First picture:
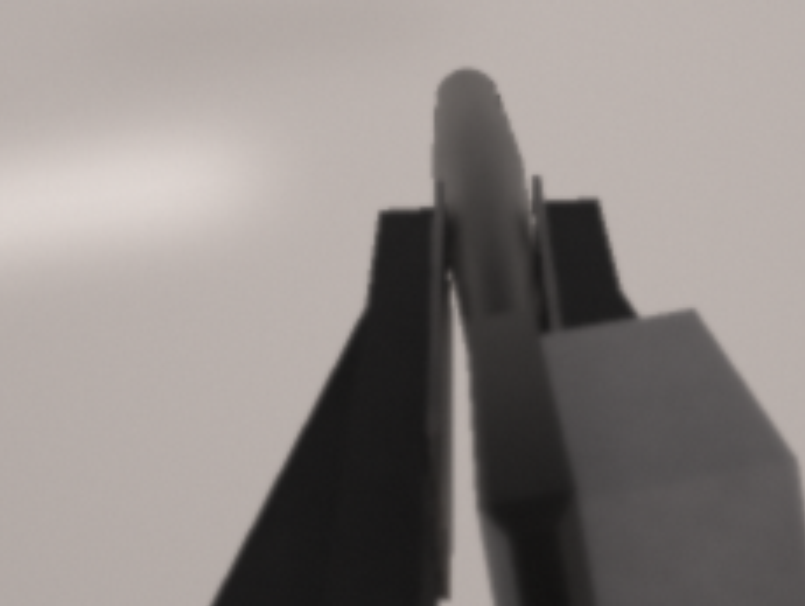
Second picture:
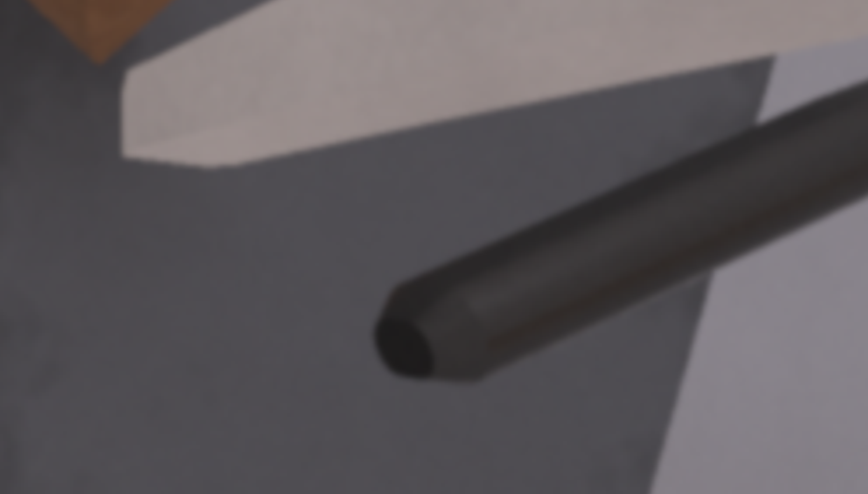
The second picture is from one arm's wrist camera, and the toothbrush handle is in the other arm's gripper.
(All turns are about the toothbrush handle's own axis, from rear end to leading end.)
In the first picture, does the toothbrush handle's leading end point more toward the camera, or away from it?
away
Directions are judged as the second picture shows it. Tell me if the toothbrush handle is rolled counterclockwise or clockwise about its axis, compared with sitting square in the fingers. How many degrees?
clockwise, 7 degrees
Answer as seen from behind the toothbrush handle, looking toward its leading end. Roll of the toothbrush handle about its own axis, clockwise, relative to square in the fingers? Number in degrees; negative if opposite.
-7
